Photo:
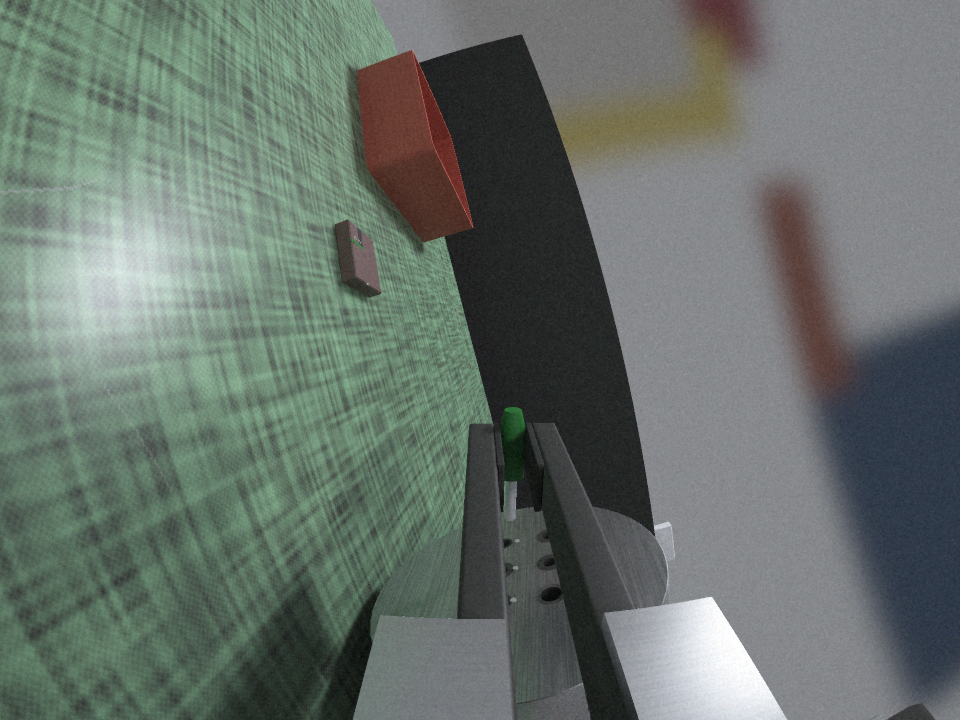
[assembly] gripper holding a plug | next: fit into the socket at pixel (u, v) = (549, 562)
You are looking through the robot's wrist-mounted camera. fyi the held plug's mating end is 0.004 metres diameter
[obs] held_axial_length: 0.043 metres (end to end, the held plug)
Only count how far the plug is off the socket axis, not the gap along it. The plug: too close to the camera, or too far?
Too far
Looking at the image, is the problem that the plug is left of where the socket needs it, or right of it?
It's left of it.
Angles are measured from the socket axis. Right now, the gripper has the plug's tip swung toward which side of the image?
Left
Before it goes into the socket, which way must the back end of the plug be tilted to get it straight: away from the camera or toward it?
The back end must be tilted 3° away from the camera.
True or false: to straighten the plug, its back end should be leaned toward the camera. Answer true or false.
false
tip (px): [509, 518]
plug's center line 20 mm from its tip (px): [511, 470]
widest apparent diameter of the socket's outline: 14 px
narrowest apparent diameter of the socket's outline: 8 px
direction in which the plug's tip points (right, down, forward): [0.00, 0.98, 0.22]
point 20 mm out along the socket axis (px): [537, 516]
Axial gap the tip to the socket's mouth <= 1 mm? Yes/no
no
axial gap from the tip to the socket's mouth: 13.5 mm
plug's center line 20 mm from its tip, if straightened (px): [496, 471]
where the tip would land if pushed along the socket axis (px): [518, 547]
